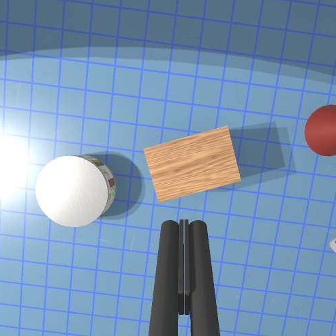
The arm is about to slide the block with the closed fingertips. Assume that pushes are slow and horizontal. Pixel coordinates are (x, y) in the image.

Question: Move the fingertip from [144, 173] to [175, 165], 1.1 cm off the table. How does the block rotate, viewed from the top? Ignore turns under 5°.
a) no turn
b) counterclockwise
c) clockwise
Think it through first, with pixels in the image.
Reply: In the image, it goes mostly right.
The center of mass is at [191, 162].
The push's line passes through the center of mass.
Pushing right, through the center of mass, slides it with almost no turn.
Answer: a
